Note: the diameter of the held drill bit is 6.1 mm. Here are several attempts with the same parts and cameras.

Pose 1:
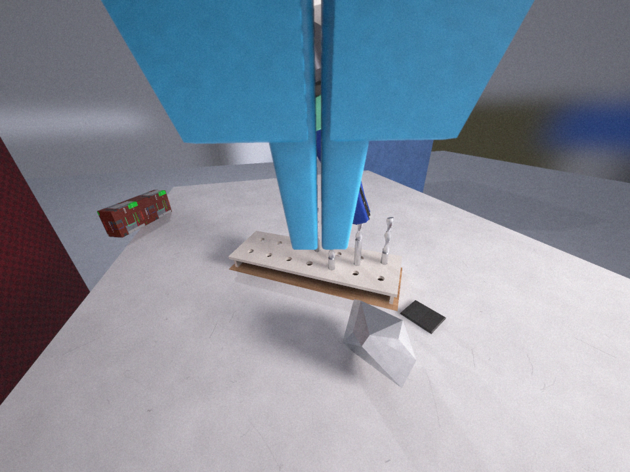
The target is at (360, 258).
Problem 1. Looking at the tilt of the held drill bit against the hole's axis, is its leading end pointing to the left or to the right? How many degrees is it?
0.1 deg left

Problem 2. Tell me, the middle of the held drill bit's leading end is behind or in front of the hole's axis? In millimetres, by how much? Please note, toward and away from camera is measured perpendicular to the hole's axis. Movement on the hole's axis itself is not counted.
10 mm in front

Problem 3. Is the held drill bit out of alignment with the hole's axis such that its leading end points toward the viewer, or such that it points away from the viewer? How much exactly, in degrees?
0.8 deg toward

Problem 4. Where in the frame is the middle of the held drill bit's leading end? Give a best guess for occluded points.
(357, 264)

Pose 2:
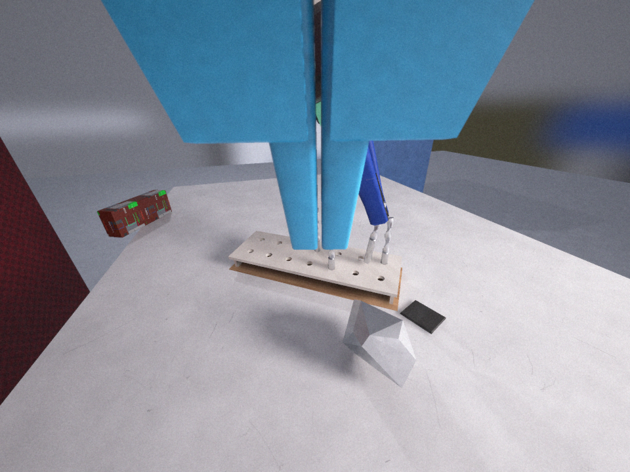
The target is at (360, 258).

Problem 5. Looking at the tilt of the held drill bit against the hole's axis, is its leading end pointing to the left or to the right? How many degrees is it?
7.0 deg left

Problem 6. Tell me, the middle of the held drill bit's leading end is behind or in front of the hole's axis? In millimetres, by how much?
9 mm in front

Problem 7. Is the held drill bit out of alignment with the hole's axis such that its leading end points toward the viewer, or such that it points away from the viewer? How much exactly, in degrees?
4.5 deg away

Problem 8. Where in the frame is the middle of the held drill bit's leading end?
(366, 261)

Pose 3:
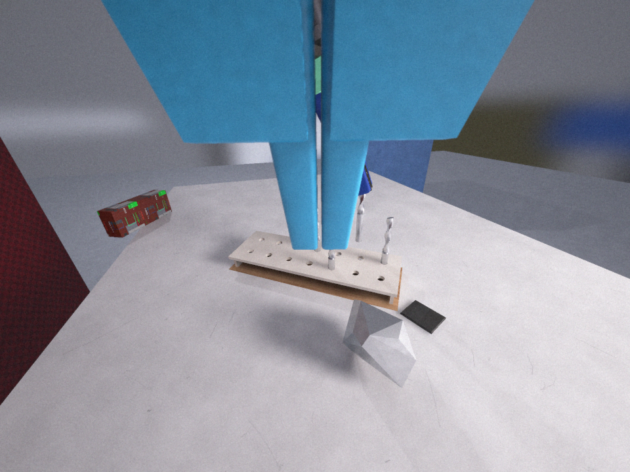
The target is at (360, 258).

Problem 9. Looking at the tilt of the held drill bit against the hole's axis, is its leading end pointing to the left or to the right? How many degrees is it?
0.3 deg left

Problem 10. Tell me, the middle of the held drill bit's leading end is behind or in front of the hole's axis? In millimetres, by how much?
0 mm

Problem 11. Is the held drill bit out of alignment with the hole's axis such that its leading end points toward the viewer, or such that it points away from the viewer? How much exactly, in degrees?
3.6 deg toward

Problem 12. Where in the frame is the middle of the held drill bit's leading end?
(358, 241)

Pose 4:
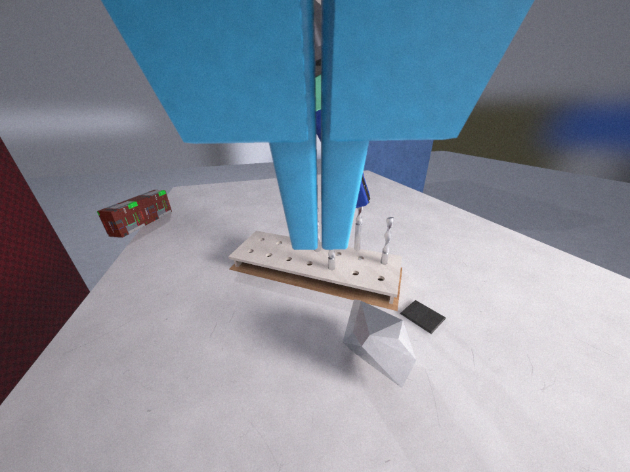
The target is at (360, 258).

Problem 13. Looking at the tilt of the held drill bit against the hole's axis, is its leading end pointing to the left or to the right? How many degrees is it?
0.0 deg

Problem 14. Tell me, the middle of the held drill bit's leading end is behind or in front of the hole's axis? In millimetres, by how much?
1 mm behind

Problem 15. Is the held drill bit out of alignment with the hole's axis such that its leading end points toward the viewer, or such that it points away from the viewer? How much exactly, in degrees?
0.0 deg

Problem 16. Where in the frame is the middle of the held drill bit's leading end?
(357, 249)

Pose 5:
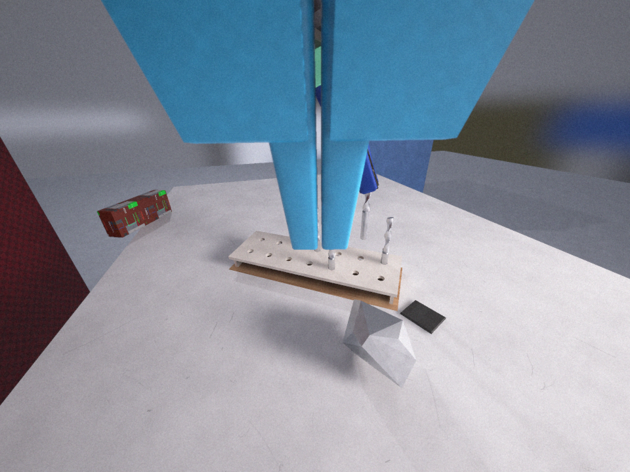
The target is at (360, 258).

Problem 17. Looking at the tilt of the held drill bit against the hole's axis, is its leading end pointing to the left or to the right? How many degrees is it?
0.7 deg left

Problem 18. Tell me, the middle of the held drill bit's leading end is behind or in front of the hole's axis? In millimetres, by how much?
2 mm in front

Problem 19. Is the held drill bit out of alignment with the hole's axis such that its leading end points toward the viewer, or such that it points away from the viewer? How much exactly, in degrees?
2.0 deg away

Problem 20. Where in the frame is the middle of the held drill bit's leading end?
(363, 238)

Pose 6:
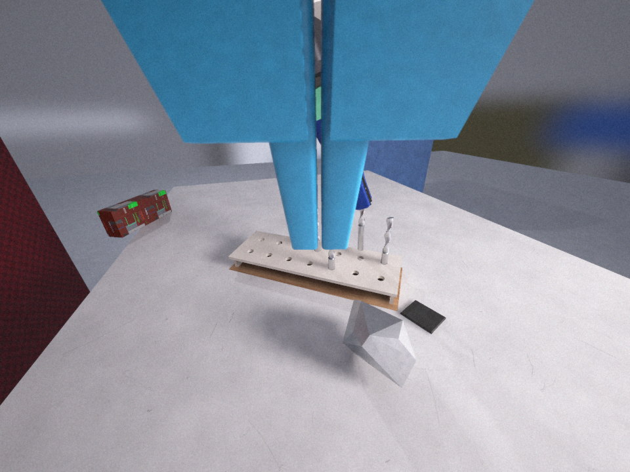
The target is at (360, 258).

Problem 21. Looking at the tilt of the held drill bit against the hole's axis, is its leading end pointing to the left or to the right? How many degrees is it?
1.6 deg right

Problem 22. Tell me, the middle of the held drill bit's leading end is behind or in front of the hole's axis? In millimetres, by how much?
7 mm behind

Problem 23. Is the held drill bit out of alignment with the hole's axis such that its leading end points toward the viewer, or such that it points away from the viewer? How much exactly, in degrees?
0.8 deg away

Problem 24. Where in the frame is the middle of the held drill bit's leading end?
(360, 249)

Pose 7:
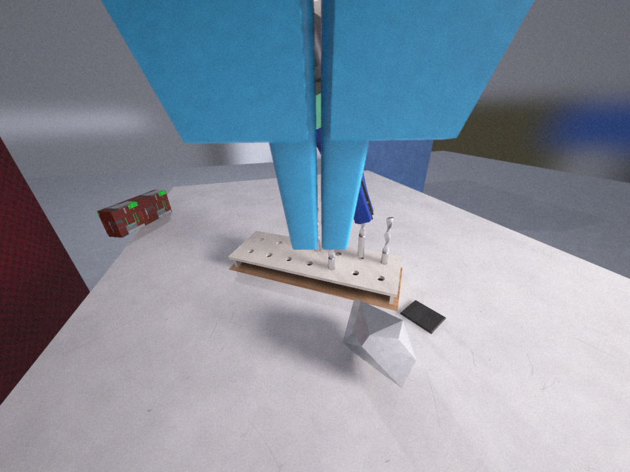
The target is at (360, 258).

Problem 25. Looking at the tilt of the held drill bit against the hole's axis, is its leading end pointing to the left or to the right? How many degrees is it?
0.2 deg right

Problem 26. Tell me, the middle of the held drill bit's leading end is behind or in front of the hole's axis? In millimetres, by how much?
0 mm

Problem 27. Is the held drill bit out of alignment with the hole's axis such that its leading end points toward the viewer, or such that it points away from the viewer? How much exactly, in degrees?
11.9 deg away

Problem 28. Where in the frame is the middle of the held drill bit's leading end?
(360, 255)

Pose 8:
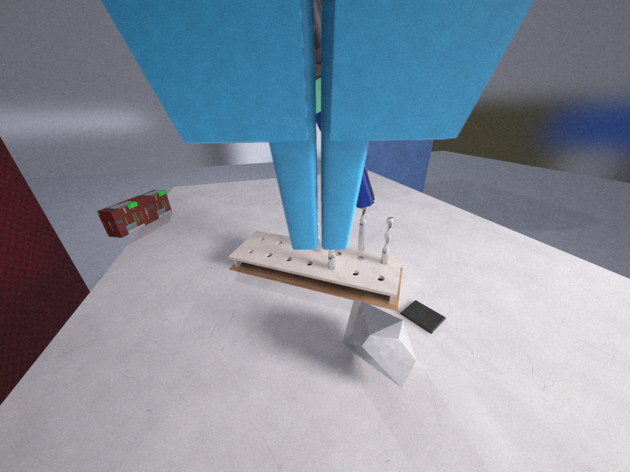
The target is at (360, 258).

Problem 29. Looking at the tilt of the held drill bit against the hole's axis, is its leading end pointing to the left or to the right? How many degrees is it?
0.0 deg

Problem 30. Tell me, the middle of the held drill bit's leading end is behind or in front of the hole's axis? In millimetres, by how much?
0 mm

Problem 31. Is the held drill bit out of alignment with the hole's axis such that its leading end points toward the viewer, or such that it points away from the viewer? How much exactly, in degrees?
0.0 deg

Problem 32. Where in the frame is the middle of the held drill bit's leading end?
(361, 249)
